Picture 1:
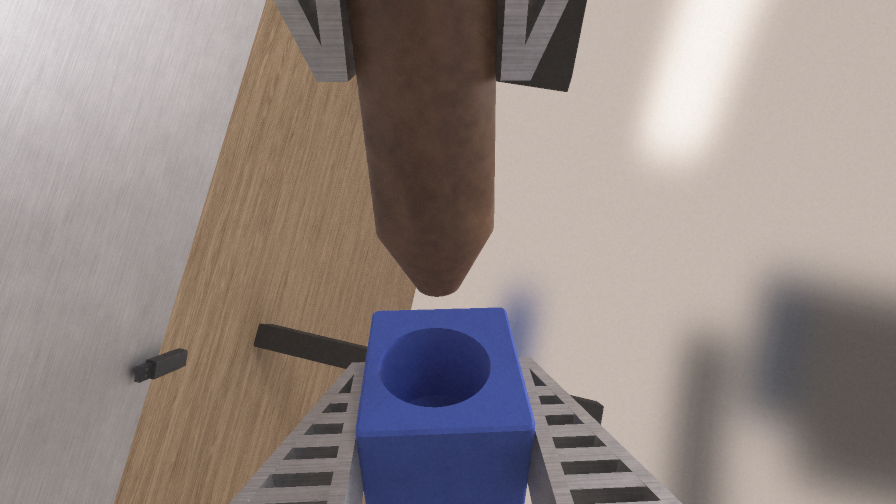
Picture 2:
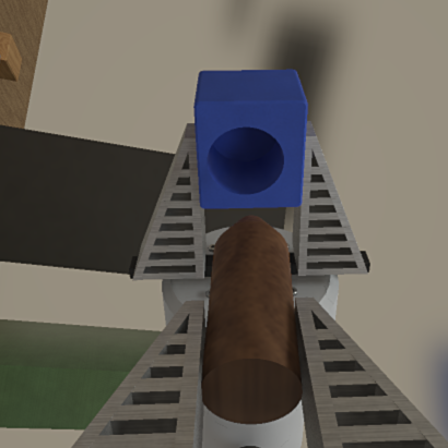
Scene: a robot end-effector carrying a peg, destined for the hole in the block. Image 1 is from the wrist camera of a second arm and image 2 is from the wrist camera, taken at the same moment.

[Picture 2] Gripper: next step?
Swing the peg's back end 2° right, pivoting on its leading end. Move the peg 8.1 mm closer to the camera. Then guide it straight in.
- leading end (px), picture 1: (438, 284)
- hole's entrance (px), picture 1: (434, 363)
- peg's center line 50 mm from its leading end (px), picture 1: (423, 20)
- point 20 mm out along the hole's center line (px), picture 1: (433, 300)
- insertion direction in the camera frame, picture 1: [0.00, 0.87, 0.50]
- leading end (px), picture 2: (251, 226)
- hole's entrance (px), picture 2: (245, 162)
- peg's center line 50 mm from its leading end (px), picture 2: (251, 345)
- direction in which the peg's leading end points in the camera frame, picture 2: [0.00, -0.52, 0.86]
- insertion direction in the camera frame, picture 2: [-0.04, -0.52, 0.85]
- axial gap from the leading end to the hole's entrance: 29.9 mm
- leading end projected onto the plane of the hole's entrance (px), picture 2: (248, 180)
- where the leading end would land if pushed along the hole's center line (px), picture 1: (439, 386)
